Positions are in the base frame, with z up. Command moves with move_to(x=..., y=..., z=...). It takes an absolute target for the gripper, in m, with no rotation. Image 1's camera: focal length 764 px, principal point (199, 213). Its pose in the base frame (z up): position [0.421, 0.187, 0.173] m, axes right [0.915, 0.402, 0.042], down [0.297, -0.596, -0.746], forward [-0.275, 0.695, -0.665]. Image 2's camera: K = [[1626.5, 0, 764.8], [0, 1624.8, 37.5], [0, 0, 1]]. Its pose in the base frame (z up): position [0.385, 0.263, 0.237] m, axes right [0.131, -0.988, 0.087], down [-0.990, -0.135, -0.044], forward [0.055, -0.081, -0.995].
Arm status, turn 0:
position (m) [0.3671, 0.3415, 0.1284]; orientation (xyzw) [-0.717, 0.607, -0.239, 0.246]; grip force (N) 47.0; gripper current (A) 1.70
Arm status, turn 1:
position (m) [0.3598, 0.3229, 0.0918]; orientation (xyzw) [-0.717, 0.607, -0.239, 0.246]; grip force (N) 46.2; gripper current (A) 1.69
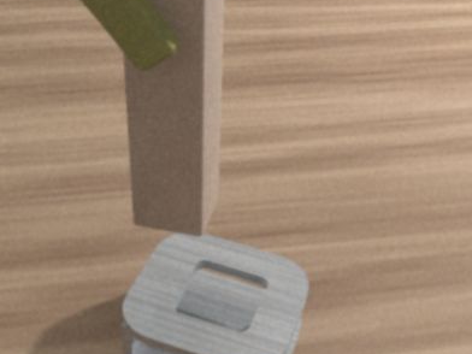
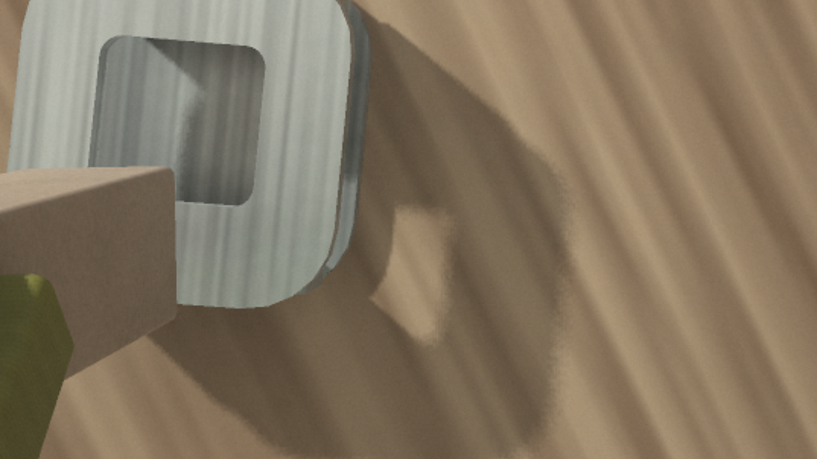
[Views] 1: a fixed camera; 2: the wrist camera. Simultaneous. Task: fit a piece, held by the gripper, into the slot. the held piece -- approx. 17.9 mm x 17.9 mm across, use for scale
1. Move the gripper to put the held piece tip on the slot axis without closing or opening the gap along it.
move_to(x=0.3740, y=0.3227, z=0.0918)

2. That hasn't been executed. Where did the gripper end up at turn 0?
[0.3671, 0.3415, 0.1284]

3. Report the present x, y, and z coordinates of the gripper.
[0.3598, 0.3229, 0.0918]
